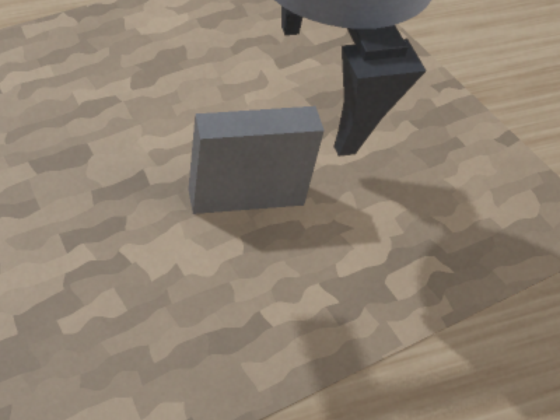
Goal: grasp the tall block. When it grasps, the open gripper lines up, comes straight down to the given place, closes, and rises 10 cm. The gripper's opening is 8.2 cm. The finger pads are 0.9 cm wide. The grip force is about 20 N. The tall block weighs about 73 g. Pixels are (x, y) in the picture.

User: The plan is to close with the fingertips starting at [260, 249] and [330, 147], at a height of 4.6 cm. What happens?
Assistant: A finger catches its edge, and pushes it aside.
